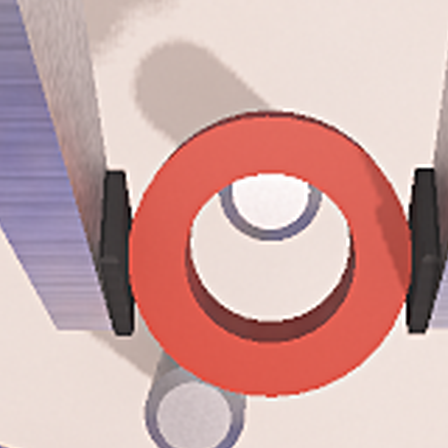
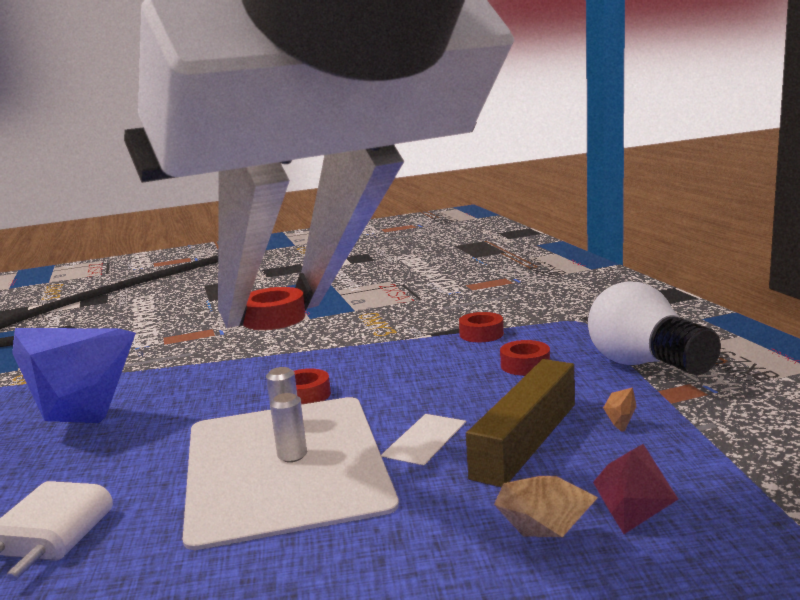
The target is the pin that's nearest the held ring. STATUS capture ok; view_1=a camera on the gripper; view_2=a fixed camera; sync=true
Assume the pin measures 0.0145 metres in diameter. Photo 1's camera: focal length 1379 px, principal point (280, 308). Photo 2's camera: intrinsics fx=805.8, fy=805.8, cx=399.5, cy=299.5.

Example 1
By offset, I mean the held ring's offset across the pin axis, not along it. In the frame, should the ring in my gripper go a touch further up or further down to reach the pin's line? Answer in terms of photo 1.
up

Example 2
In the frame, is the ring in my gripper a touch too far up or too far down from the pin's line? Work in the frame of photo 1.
down

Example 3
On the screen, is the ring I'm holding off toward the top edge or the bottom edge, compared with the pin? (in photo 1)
bottom
